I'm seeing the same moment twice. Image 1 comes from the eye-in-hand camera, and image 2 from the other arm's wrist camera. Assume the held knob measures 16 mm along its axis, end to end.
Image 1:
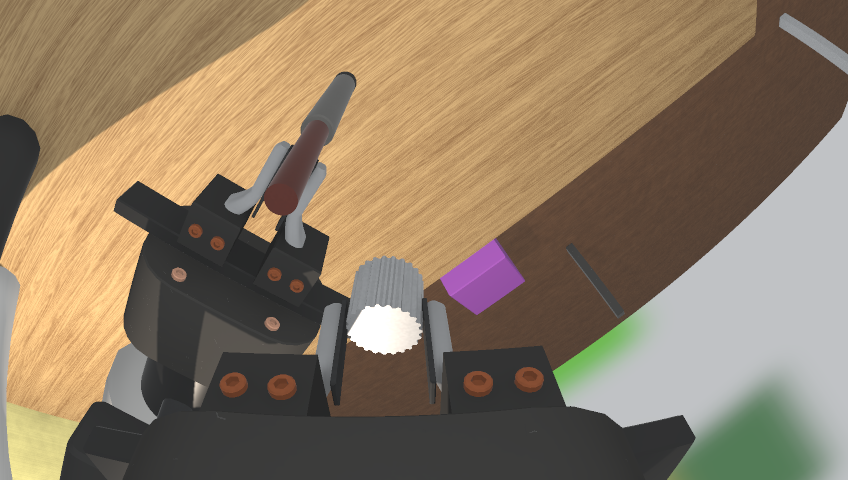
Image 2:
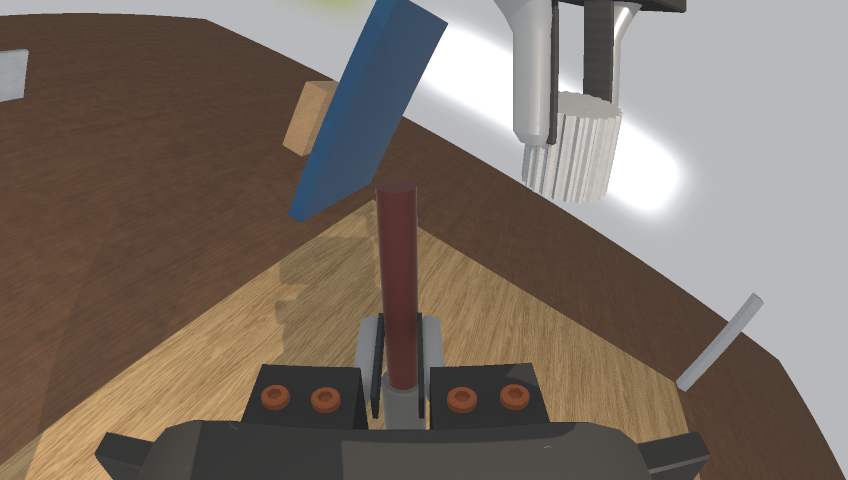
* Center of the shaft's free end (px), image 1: [280, 199]
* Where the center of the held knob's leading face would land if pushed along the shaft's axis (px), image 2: [563, 192]
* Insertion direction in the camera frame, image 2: [0.01, 0.89, 0.45]
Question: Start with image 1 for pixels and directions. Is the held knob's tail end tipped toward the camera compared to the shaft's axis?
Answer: No
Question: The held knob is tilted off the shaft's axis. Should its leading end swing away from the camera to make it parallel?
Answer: Yes
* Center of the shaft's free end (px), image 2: [396, 185]
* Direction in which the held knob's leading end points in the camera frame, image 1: [0.03, -0.60, 0.80]
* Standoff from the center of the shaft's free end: 2.3 mm
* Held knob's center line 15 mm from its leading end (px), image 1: [383, 329]
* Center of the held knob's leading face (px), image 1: [388, 282]
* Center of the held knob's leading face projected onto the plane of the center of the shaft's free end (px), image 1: [389, 276]
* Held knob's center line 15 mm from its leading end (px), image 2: [575, 107]
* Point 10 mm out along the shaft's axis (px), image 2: [394, 135]
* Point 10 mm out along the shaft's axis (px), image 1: [270, 221]
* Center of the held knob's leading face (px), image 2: [564, 181]
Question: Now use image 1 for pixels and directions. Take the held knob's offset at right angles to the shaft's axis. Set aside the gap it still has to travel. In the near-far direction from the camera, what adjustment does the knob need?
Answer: Move it nearer the camera.
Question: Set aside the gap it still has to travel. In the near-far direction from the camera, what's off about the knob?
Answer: It's too far from the camera.
